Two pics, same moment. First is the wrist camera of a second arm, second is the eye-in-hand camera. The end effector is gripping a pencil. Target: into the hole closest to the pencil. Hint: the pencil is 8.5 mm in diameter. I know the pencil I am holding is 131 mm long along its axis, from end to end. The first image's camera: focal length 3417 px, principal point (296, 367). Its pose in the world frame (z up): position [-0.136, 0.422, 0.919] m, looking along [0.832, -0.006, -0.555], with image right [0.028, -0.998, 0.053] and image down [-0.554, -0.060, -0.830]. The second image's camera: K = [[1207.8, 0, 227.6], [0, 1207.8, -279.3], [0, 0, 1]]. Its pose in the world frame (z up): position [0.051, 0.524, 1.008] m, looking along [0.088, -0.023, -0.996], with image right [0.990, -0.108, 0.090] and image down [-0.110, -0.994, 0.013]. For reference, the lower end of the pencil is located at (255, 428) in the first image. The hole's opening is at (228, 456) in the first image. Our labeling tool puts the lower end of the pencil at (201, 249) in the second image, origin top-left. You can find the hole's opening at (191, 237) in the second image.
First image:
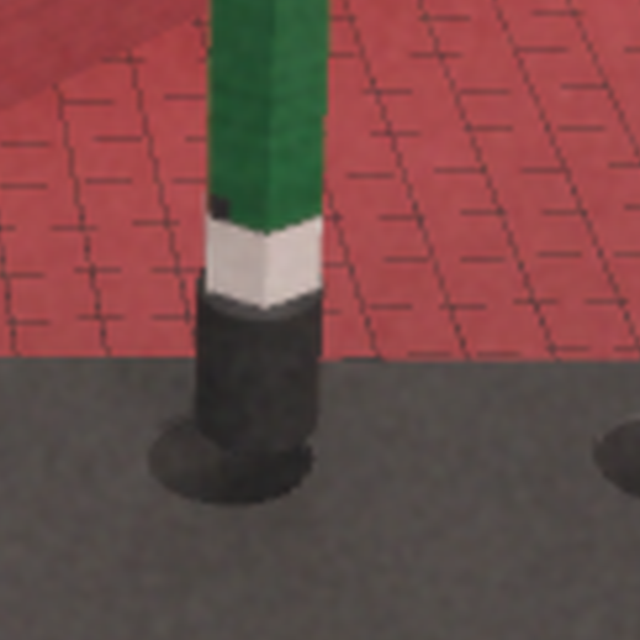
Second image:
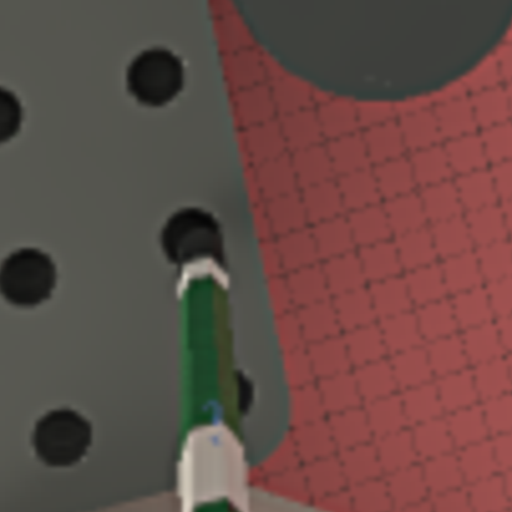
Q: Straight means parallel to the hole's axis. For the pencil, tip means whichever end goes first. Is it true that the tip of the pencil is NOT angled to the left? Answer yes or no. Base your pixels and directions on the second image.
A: yes

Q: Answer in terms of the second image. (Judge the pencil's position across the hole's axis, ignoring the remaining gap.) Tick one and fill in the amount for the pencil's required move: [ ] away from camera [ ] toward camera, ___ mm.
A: Toward camera, 2 mm

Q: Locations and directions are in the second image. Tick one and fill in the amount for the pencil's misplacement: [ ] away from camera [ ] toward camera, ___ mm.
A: Away from camera, 2 mm

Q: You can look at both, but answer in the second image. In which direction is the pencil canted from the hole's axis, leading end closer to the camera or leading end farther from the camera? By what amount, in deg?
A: 1.2° farther

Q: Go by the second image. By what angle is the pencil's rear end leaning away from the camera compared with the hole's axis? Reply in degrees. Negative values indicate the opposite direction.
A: -1.2
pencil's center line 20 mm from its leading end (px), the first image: (263, 183)
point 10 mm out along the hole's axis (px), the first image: (234, 333)
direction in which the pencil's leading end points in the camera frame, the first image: [-0.03, 0.81, 0.59]
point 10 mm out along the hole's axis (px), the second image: (194, 262)
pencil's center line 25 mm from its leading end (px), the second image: (204, 315)
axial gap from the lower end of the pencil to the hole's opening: 1 mm
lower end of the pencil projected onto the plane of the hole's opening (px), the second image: (200, 245)
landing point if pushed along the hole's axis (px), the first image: (255, 443)
